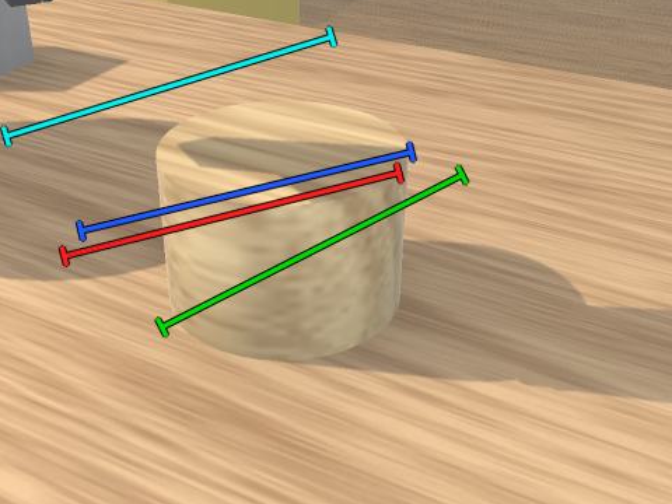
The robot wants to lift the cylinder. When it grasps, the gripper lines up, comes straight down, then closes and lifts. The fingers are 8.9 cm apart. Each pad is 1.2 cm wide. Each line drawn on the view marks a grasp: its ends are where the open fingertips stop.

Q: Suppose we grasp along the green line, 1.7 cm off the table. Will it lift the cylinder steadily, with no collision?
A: Yes
